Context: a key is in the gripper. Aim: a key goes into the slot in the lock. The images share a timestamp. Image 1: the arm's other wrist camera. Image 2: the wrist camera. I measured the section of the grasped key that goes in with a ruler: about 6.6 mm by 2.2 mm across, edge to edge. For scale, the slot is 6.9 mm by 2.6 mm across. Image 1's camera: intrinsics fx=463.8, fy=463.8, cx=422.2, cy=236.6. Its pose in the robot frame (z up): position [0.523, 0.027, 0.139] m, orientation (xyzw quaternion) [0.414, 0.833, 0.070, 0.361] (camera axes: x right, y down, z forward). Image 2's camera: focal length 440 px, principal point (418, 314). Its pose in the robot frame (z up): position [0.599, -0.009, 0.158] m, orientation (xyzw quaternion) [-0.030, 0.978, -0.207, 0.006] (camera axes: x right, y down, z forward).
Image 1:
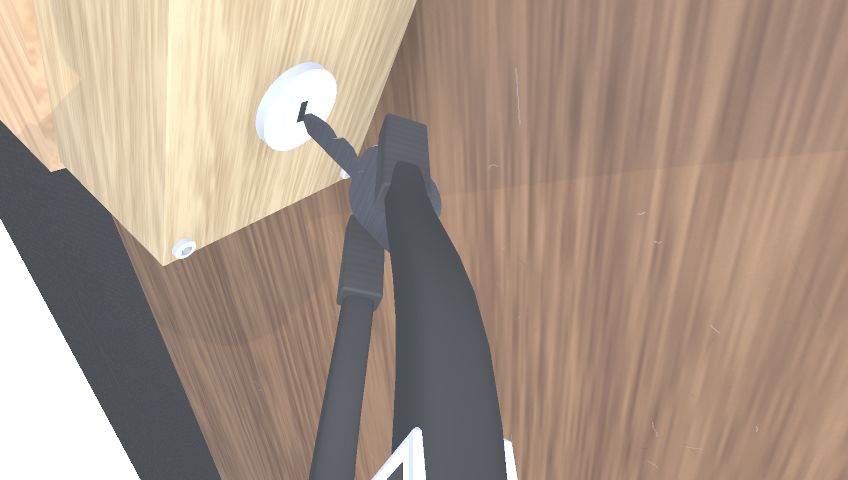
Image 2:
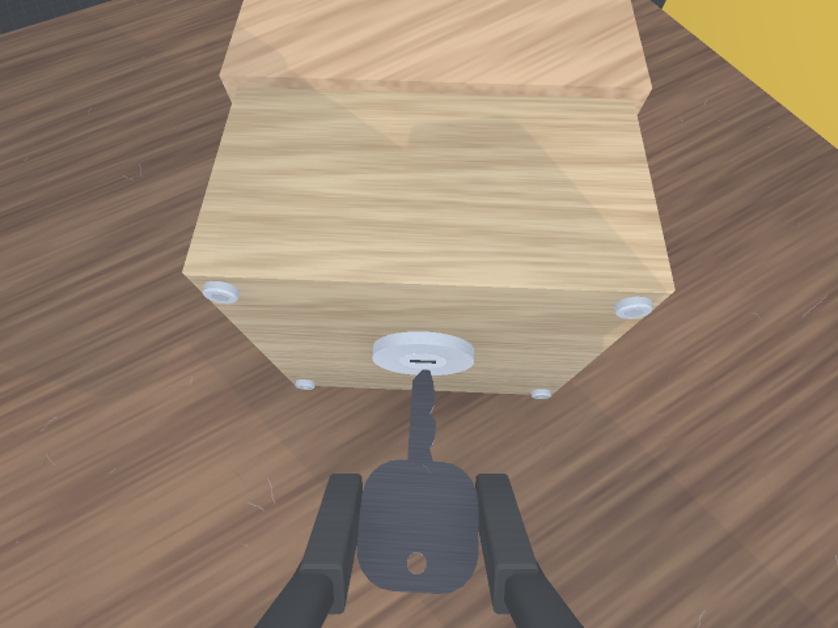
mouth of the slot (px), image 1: (302, 111)
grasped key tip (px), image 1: (307, 116)
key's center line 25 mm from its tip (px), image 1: (365, 175)
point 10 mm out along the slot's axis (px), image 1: (327, 132)
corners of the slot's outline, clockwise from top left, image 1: (301, 102), (308, 100), (302, 120), (296, 122)
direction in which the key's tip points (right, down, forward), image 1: [-0.68, -0.68, 0.26]
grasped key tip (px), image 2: (425, 371)
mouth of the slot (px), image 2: (422, 361)
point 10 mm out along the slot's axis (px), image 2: (421, 399)
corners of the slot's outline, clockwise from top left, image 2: (409, 359), (436, 360), (435, 363), (409, 362)
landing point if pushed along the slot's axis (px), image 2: (426, 360)
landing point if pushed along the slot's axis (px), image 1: (299, 110)
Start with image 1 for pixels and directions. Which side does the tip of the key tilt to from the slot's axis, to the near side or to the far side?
far side
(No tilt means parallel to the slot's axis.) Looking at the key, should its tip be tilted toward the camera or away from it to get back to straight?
toward
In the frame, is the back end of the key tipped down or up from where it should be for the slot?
down
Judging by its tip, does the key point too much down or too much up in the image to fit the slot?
up
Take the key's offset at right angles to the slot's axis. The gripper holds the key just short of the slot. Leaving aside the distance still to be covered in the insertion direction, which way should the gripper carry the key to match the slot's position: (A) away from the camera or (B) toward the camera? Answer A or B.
A
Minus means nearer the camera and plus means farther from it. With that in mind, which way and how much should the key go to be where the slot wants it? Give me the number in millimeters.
+1.6 mm
